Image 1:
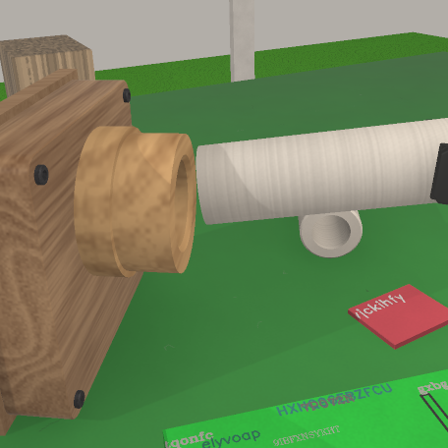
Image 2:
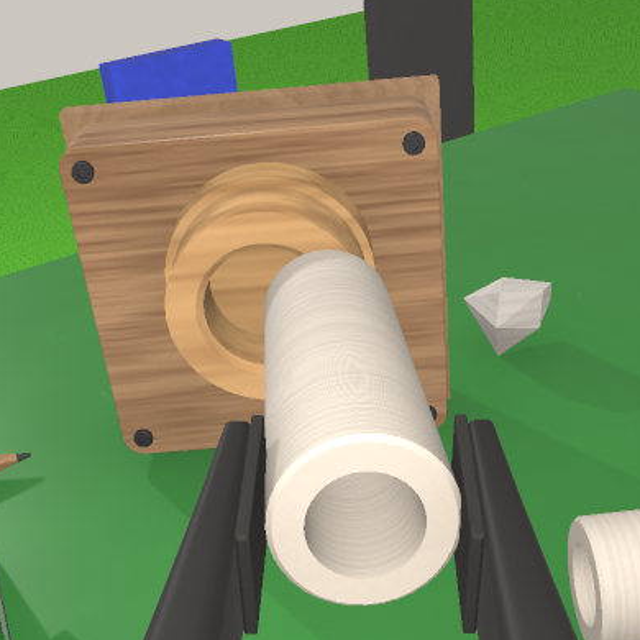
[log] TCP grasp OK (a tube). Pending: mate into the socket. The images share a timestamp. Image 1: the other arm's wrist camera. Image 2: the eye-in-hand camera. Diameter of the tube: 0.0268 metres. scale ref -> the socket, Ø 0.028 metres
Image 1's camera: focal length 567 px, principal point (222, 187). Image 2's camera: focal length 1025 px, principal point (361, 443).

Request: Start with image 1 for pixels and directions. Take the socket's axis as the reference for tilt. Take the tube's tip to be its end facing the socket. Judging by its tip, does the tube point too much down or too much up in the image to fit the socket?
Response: down

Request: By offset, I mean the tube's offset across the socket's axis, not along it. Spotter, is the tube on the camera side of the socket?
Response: No

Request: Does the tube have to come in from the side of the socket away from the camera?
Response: Yes

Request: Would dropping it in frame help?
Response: Yes

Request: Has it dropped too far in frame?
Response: No
